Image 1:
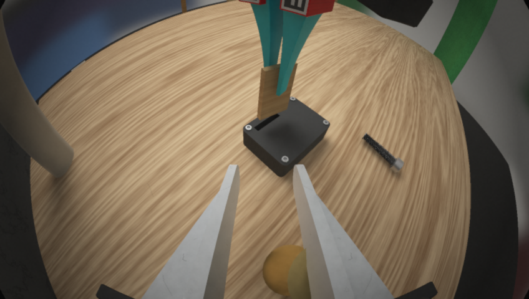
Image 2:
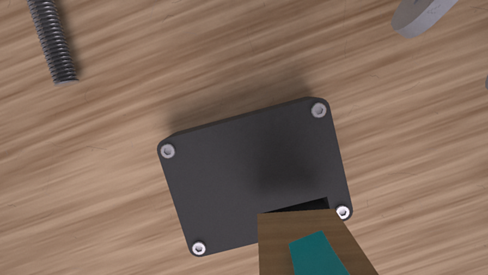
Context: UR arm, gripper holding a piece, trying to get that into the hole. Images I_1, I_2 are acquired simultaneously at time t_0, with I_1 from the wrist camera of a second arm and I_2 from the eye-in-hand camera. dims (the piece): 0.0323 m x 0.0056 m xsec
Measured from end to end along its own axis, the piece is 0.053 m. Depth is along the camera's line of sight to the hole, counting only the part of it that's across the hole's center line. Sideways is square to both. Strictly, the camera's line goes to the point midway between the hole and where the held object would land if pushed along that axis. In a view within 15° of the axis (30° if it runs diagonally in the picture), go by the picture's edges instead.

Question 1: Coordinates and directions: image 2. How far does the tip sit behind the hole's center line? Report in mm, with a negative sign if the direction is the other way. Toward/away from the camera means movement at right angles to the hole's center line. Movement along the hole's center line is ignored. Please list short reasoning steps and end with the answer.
Image 2: tip at (295, 217), hole at (294, 211)
Image 1: tip at (272, 113), hole at (267, 121)
Let g be the gap along the axis, d the offset away from image 2's camera, and s the offset to the right in image 2
s ≈ -0.3 mm
In image 2 it looks 2.4 mm out along the axis: 0.42 g + 0.91 d = 2.4
In image 1 it looks 8.7 mm out along the axis: 0.68 g + 0.4 d - 0.62 s = 8.7
Solving: g = 15.1 mm, d = -4.3 mm
Answer: -4.3
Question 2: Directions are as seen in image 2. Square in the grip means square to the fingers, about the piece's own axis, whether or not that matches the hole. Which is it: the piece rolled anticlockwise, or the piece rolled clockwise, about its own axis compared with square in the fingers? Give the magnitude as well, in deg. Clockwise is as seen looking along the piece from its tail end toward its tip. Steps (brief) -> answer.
Across its tip, its midline runs from (257, 219) to (334, 214)
Square in the fingers, that would run from (260, 231) to (332, 202)
So it's rolled about 19° clockwise
Answer: clockwise, 19°
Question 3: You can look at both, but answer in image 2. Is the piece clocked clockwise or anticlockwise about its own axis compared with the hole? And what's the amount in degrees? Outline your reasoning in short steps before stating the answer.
Across its tip, its midline runs from (257, 219) to (334, 214)
Matched to the hole, that would run from (258, 226) to (333, 208)
So it's rolled about 11° clockwise
Answer: clockwise, 11°
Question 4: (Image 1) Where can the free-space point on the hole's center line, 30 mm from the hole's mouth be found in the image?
(270, 99)
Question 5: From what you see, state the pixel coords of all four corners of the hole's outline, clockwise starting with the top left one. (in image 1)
(253, 127), (275, 112), (280, 115), (258, 131)
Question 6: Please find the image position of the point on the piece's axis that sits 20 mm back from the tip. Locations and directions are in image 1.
(275, 97)
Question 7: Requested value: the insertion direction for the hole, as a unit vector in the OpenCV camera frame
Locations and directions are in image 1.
[-0.08, 0.55, 0.83]
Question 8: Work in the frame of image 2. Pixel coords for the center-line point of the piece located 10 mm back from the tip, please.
(299, 228)
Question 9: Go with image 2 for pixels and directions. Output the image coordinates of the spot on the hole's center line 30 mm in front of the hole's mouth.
(307, 244)
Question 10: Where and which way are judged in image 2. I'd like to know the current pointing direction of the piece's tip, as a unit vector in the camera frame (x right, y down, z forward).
[0.03, -0.17, 0.99]
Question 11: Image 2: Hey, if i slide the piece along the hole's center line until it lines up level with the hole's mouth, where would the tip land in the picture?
(290, 203)
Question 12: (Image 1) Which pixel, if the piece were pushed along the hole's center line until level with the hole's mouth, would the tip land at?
(270, 123)
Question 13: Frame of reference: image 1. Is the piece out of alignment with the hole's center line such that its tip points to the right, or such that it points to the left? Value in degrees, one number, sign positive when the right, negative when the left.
-1
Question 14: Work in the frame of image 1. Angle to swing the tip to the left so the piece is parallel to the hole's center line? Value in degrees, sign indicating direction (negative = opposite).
-1
